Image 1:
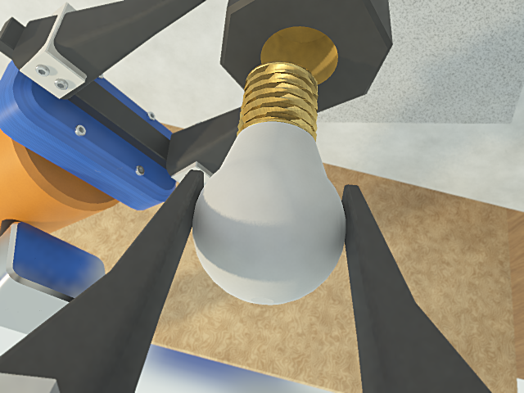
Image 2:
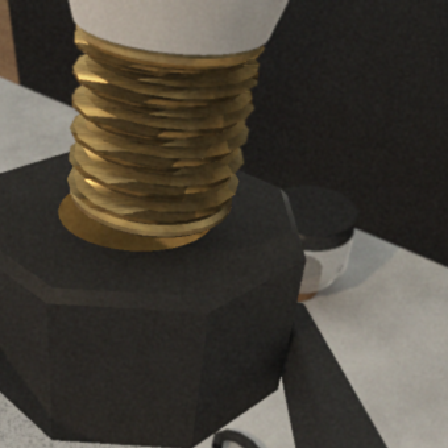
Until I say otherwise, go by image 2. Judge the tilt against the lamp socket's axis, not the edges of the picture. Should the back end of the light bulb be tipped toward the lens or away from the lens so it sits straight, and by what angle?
Away from the lens, 2°
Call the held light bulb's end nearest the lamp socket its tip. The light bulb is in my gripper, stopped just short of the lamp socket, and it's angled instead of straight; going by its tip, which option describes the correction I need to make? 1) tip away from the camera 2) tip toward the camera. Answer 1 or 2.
2
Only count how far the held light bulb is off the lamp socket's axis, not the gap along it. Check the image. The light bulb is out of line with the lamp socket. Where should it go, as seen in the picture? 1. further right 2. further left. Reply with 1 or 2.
2
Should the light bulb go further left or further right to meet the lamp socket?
left
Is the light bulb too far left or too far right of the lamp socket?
right
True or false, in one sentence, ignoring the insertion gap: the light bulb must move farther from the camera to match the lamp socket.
True, it must move farther from the camera.
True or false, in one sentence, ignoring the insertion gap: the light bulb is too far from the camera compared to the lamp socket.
False, it is not too far from the camera.
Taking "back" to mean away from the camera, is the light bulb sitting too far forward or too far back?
too far forward
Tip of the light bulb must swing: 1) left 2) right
2
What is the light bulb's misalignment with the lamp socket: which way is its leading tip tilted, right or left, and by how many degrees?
Left, 3 degrees
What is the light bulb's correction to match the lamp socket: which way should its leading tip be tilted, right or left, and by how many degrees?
Right, 3 degrees
